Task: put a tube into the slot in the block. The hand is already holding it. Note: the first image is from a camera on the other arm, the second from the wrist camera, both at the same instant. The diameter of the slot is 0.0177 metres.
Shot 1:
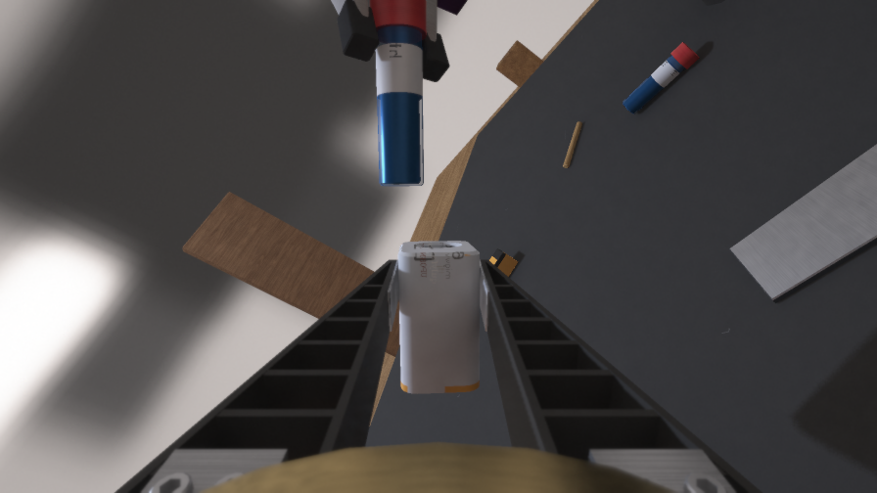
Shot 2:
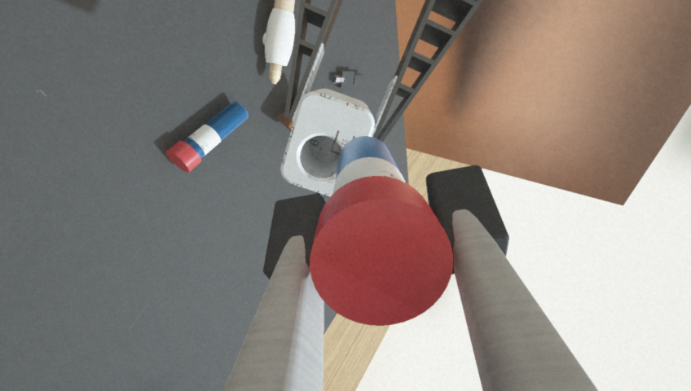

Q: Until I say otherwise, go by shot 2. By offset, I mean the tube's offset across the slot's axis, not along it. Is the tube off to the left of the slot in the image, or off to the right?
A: It's off to the right.

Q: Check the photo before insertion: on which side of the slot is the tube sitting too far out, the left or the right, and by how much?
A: The right, 16.6 mm

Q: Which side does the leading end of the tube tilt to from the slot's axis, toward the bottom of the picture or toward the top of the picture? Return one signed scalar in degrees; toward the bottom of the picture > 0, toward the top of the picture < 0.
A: 0

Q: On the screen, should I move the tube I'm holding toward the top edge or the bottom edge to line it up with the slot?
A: bottom

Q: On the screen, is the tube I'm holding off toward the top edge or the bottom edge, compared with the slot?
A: top
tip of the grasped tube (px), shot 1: (401, 185)
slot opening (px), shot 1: (438, 244)
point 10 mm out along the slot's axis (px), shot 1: (437, 220)
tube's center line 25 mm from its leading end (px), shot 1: (400, 119)
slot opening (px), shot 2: (321, 157)
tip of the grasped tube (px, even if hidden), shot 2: (364, 161)
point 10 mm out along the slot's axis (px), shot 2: (319, 163)
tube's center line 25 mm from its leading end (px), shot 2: (368, 183)
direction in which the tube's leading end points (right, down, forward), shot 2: [0.01, -0.31, 0.95]
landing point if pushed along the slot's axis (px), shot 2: (362, 147)
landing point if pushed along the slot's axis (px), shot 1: (403, 248)
